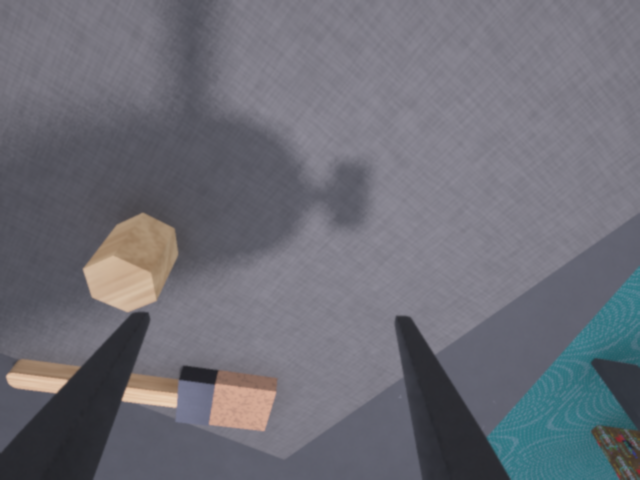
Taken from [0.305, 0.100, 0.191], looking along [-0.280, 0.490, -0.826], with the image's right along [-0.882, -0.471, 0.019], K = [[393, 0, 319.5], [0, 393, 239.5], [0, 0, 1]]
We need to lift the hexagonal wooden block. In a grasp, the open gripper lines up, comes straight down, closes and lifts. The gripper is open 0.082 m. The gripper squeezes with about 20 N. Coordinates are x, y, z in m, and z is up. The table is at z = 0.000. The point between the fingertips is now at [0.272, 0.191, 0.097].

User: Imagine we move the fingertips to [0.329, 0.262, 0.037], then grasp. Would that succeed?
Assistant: Yes

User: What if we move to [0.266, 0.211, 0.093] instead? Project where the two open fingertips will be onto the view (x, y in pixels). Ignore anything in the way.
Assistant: [156, 349] and [378, 351]

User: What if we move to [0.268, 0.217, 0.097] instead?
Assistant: [141, 364] and [364, 366]

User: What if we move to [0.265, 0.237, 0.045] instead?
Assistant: [175, 304] and [338, 307]

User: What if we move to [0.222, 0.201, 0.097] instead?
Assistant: [275, 374] and [487, 376]
